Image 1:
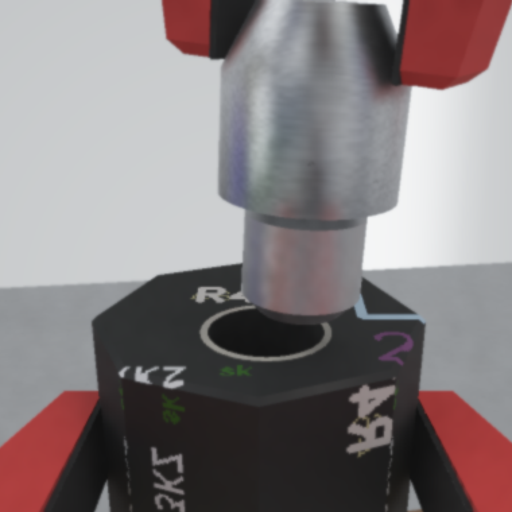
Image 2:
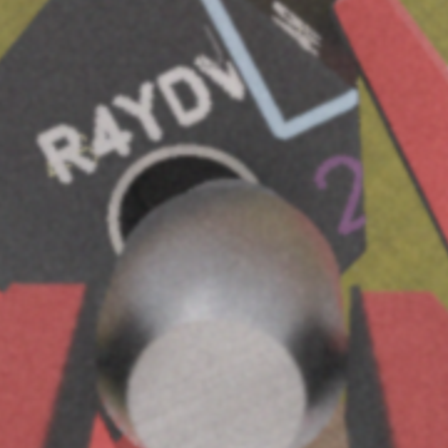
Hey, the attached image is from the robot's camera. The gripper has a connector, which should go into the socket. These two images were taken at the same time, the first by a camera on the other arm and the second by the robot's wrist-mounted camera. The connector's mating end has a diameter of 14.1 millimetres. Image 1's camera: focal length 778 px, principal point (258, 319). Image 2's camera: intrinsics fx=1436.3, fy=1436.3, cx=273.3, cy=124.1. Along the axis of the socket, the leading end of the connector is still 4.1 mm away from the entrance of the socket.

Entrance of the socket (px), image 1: (266, 331)
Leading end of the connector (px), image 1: (299, 308)
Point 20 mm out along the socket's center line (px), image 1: (266, 173)
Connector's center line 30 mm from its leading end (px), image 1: (318, 45)
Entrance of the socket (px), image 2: (189, 222)
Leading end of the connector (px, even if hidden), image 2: (232, 240)
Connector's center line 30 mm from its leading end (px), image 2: (218, 374)
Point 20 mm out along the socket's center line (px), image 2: (167, 306)
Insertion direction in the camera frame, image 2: [0.04, -0.30, 0.95]
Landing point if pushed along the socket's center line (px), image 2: (234, 225)
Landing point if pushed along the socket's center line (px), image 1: (298, 338)

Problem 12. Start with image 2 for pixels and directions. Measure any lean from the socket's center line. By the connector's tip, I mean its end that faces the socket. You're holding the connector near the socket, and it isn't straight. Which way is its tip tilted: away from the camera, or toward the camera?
away

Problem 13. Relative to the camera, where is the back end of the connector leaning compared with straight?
Toward the camera

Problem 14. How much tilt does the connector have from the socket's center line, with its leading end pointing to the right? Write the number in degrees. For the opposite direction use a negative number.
-2

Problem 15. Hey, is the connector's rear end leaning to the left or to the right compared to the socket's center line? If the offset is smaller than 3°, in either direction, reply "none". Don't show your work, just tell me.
none

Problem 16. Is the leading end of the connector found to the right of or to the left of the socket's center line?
Right

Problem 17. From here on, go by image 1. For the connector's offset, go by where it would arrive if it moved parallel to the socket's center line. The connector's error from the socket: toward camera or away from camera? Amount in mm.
Toward camera, 2.1 mm.

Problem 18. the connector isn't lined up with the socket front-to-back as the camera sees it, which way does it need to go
back, away from the camera
